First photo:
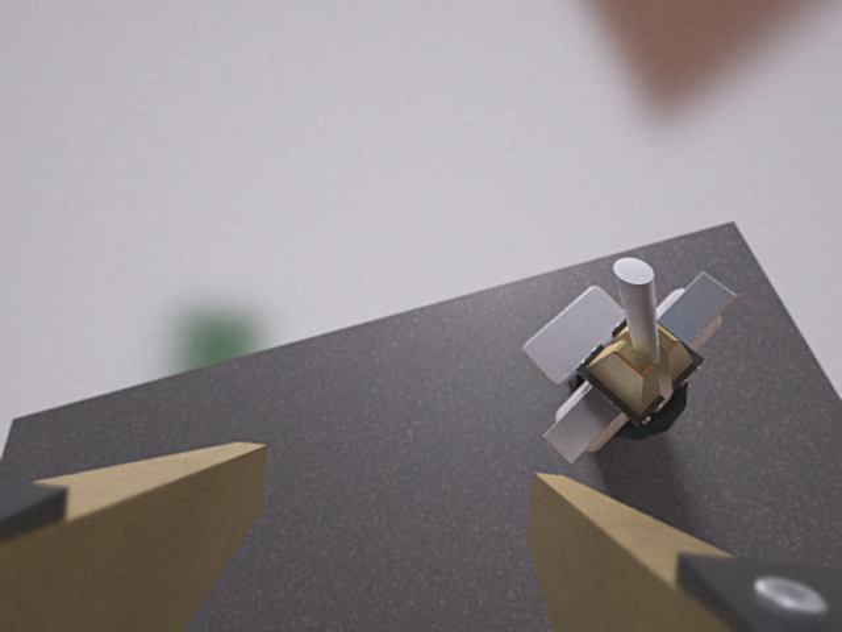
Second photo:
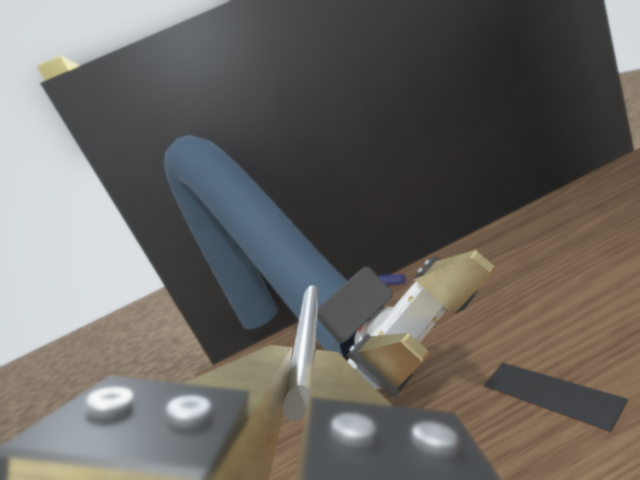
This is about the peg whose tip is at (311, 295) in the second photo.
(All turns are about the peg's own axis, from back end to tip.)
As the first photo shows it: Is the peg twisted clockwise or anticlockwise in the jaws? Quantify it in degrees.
14° anticlockwise
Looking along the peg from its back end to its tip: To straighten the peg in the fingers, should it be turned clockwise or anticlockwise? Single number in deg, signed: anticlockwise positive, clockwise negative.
14
